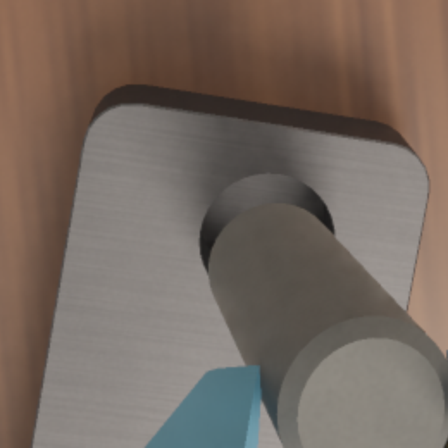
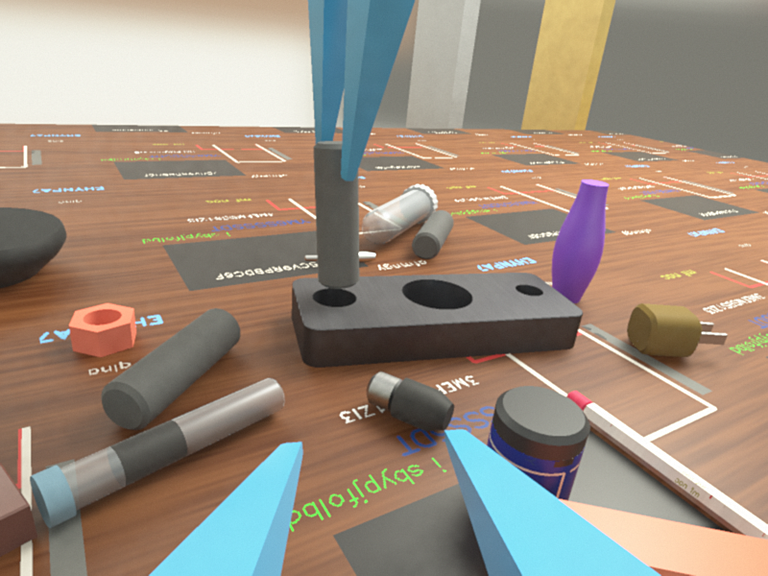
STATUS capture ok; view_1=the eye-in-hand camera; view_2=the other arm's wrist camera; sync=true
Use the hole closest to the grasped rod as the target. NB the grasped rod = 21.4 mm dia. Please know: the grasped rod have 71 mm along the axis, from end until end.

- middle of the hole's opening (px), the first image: (267, 240)
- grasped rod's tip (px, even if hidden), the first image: (271, 264)
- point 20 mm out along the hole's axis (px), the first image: (275, 274)
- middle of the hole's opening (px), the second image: (334, 297)
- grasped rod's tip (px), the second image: (338, 283)
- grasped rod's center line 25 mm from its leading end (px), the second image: (337, 236)
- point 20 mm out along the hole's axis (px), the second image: (336, 261)
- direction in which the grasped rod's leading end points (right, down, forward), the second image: [-0.01, 0.94, 0.34]
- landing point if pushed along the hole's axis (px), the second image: (337, 296)
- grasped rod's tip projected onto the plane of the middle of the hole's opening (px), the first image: (268, 251)
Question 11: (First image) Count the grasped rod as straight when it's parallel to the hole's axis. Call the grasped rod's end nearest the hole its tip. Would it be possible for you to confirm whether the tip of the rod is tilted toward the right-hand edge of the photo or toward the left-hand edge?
It is tilted toward the left-hand edge.
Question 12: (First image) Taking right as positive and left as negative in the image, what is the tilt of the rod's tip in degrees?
-6°
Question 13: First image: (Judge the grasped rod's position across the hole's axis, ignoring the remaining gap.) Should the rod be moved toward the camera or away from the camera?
toward the camera
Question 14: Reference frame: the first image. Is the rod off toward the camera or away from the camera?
away from the camera
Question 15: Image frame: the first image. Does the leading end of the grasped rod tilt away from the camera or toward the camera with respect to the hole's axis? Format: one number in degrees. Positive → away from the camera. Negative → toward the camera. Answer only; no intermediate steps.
+1
